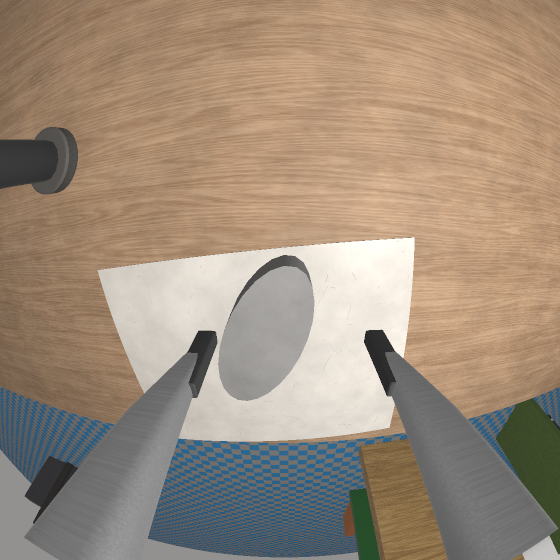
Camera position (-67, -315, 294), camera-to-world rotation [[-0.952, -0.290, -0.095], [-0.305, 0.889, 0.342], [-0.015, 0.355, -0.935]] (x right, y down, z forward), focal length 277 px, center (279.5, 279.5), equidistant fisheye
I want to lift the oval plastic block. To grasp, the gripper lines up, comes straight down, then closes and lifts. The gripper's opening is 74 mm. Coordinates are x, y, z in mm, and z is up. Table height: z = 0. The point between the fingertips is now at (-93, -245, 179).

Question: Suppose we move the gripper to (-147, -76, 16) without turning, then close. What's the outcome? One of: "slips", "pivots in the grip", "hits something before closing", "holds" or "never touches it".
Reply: hits something before closing
